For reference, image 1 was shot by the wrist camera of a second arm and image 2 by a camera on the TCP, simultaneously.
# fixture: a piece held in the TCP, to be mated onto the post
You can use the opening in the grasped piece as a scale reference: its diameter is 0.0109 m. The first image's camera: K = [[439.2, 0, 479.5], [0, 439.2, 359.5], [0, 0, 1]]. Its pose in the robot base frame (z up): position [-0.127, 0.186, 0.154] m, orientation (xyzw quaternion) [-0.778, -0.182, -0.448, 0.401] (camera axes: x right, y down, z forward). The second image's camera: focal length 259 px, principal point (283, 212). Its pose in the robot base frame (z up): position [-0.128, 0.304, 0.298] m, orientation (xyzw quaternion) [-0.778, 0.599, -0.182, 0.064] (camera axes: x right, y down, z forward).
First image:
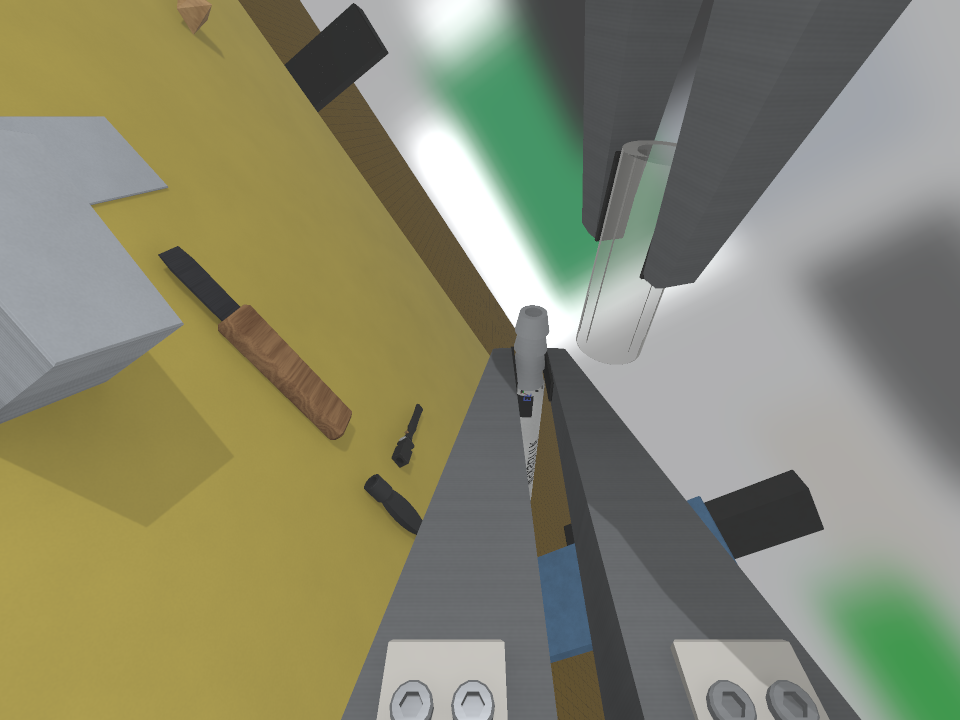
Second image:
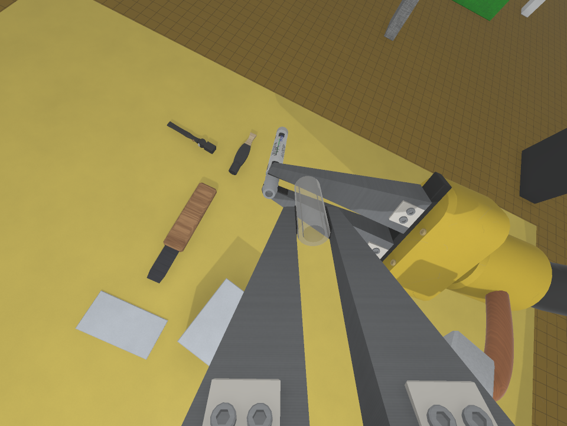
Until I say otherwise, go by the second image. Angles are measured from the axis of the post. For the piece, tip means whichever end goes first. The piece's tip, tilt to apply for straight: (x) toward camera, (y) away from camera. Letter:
x
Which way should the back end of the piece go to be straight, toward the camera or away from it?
Away from the camera, by 2°.
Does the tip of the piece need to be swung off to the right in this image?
Yes.
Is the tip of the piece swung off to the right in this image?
No.
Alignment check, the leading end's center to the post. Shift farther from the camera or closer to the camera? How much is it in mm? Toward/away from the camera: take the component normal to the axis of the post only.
10.4 mm farther
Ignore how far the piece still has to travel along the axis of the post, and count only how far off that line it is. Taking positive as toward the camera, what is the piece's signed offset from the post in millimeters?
+10.4 mm
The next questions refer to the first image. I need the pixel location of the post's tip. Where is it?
(533, 312)
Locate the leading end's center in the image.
(607, 344)
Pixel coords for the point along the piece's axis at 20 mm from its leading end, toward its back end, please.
(628, 275)
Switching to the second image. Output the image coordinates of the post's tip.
(268, 193)
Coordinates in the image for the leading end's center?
(307, 187)
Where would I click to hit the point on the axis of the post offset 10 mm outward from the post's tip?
(267, 202)
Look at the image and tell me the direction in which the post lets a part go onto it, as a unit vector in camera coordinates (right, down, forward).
[0.07, -0.60, 0.80]
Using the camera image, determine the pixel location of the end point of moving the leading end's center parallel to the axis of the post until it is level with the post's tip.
(307, 184)
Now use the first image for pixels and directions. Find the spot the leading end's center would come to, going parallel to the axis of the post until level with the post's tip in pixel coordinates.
(605, 353)
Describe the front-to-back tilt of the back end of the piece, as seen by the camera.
Leaning toward the camera
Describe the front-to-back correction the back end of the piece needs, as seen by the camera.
Leaning away from the camera
